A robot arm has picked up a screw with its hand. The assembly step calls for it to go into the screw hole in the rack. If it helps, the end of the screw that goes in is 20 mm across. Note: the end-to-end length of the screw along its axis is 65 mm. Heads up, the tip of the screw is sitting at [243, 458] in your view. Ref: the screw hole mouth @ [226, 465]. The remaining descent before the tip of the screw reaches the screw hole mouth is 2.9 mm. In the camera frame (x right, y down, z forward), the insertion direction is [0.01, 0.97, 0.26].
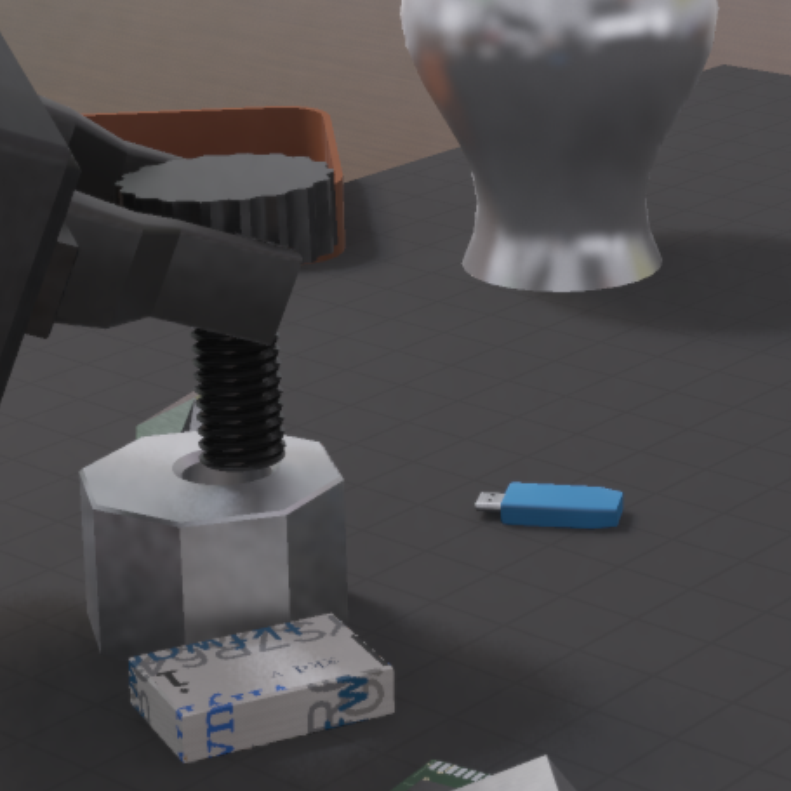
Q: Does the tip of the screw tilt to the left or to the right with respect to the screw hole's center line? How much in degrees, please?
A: Right, 1 deg
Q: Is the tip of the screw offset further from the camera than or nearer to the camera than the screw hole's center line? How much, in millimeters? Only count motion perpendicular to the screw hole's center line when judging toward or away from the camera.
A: Nearer, 4.2 mm
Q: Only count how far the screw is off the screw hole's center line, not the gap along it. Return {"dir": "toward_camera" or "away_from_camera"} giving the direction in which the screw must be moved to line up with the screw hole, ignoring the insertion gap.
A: {"dir": "away_from_camera"}
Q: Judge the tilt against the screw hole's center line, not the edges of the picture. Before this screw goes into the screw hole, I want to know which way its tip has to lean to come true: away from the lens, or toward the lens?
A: Away from the lens
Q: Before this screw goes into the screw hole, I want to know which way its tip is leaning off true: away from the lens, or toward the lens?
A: Toward the lens
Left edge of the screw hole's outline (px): [181, 467]
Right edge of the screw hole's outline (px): [271, 462]
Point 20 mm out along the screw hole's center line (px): [222, 381]
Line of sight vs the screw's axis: 72 deg
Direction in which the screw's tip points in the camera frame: [0.04, 0.98, 0.21]
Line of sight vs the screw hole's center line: 69 deg
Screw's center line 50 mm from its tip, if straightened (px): [234, 246]
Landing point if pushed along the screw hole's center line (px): [243, 471]
